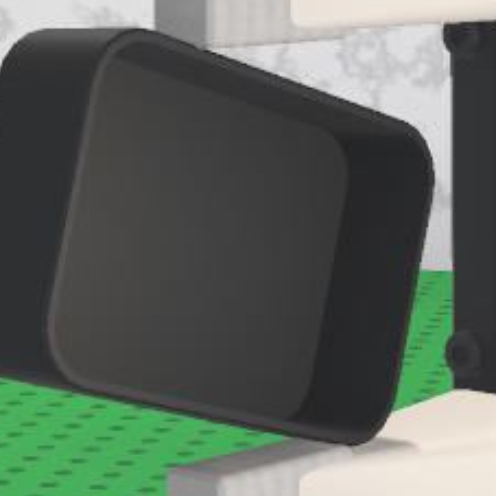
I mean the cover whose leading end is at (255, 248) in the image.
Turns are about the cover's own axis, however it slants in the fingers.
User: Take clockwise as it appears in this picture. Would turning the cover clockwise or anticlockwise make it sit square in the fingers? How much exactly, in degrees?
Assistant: 18 degrees anticlockwise
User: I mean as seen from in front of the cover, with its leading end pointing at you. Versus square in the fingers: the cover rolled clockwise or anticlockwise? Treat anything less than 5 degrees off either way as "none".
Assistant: clockwise
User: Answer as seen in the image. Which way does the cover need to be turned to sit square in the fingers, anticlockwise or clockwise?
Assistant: anticlockwise
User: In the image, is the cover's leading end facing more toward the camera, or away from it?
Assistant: toward
